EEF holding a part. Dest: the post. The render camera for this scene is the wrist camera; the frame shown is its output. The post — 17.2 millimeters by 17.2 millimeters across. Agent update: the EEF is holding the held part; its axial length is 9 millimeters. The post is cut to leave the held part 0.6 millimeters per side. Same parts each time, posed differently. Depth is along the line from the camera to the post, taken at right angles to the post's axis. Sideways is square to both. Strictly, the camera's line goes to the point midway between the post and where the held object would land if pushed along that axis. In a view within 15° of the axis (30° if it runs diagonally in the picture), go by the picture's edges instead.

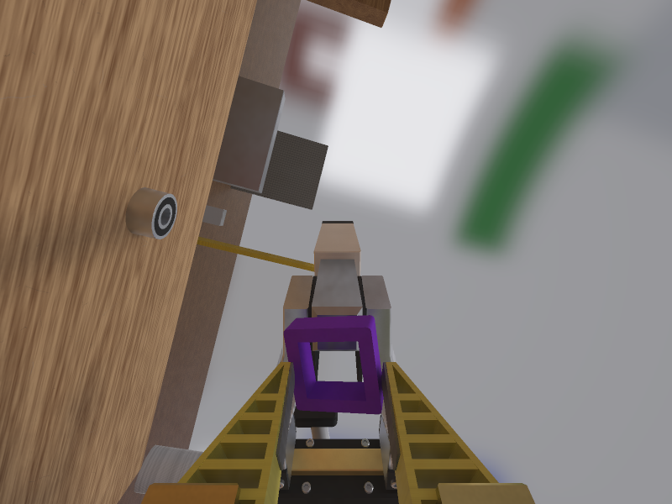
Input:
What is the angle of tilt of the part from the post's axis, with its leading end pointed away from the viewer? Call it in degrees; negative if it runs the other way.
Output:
5

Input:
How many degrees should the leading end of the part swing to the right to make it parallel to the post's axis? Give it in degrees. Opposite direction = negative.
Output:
-14

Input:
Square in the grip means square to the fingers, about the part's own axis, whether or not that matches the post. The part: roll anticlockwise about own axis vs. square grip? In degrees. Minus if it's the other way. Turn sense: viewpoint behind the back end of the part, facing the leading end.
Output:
8

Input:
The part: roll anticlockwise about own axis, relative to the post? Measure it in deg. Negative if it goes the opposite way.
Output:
9

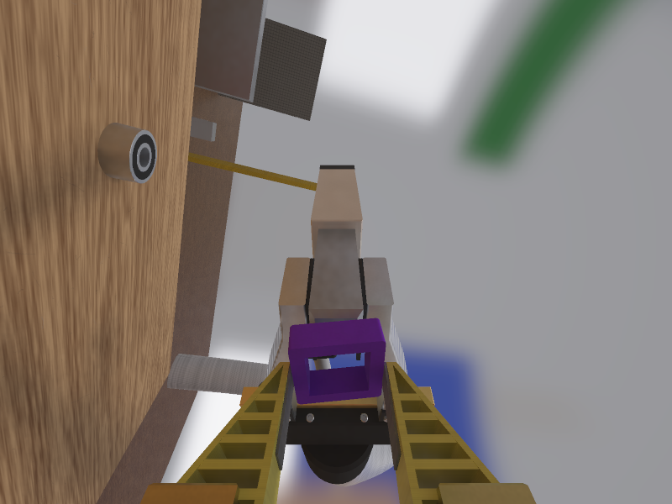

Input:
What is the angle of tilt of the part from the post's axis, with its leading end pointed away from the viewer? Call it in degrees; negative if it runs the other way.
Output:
1

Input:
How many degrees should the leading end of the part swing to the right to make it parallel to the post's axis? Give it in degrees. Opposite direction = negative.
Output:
5

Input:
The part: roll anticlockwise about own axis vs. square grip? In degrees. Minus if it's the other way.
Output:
2

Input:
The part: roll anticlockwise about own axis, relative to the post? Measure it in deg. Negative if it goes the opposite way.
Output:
2

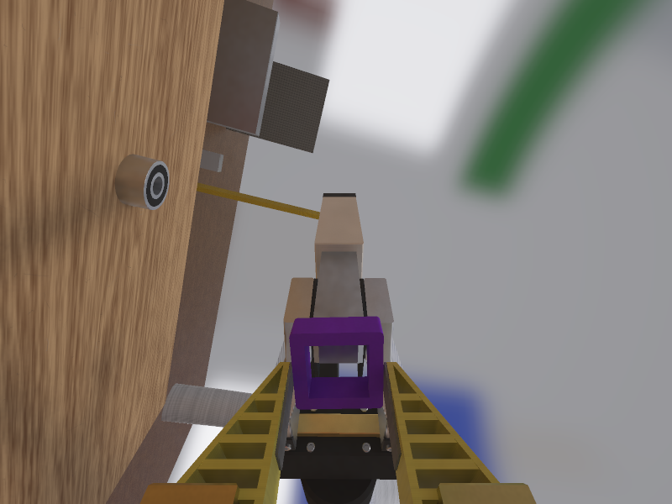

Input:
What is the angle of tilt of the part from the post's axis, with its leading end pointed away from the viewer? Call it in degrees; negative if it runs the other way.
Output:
10

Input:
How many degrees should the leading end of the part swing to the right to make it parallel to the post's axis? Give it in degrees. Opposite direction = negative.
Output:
-1

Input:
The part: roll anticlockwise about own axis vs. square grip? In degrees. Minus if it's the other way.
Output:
2

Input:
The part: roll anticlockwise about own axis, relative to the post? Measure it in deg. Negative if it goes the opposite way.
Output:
2

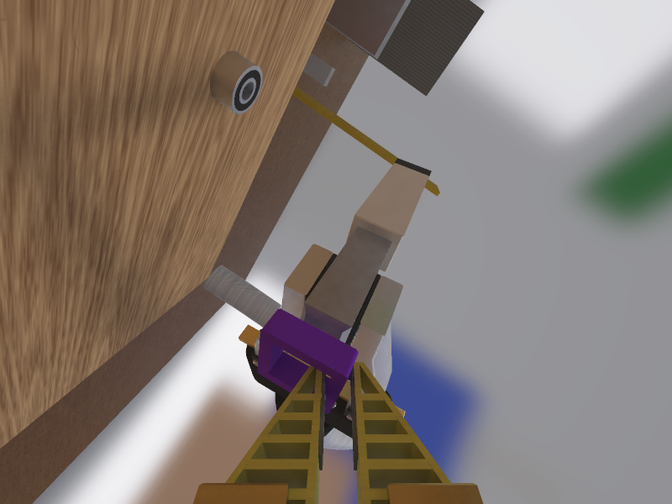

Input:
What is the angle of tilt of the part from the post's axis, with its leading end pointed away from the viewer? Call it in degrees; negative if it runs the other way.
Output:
0

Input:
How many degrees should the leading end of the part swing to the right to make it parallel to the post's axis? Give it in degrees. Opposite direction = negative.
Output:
0

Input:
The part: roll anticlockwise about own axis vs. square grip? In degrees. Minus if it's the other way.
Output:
-14

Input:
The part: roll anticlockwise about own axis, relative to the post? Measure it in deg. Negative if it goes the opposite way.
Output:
0

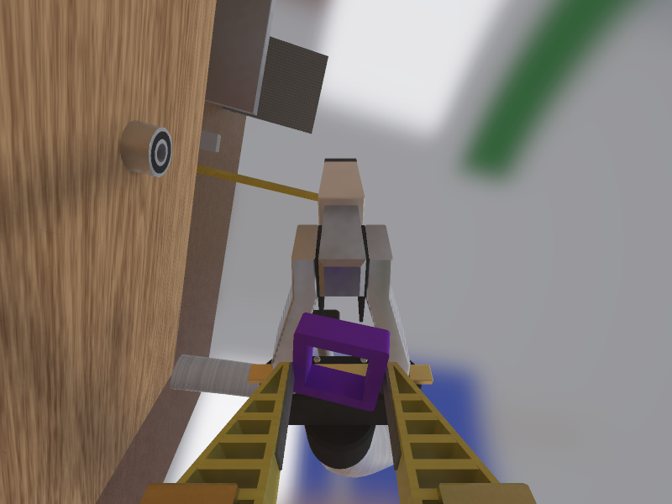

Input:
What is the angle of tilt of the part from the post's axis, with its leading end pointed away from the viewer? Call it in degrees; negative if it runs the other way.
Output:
2

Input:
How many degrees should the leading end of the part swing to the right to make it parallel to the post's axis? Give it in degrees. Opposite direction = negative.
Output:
-11

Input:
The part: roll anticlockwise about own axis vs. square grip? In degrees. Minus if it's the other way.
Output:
-6

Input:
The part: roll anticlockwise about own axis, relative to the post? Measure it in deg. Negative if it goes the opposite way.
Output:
-6

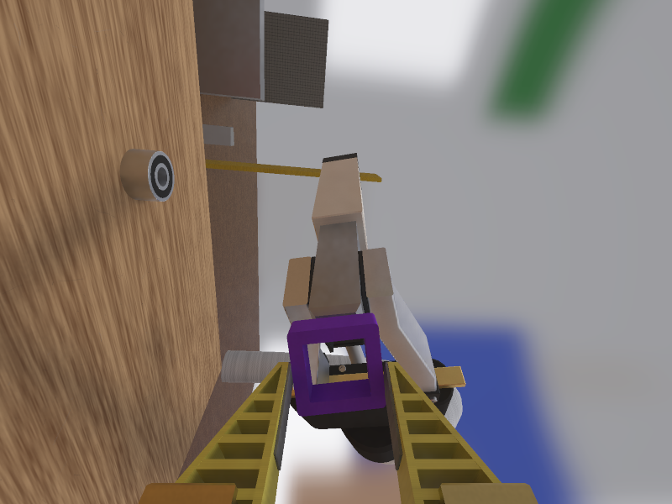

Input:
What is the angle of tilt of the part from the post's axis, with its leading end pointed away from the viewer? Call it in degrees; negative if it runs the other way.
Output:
28

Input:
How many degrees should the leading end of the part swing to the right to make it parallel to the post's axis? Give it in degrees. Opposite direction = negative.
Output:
1

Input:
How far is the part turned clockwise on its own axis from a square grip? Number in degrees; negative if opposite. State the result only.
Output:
-6

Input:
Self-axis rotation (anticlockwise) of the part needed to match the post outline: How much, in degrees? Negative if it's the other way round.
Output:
3

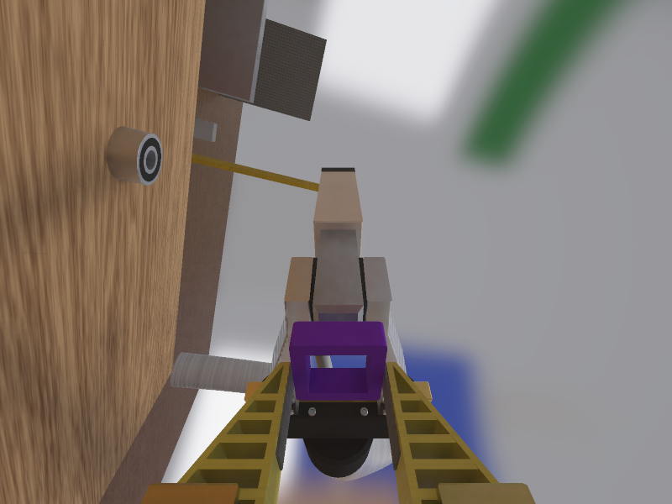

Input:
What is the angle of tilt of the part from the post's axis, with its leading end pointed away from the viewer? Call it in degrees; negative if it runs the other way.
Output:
0

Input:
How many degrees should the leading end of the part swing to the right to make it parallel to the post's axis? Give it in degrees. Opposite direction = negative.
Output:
0

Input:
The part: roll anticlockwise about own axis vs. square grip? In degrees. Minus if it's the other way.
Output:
0

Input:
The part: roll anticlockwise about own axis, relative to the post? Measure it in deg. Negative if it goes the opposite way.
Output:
0
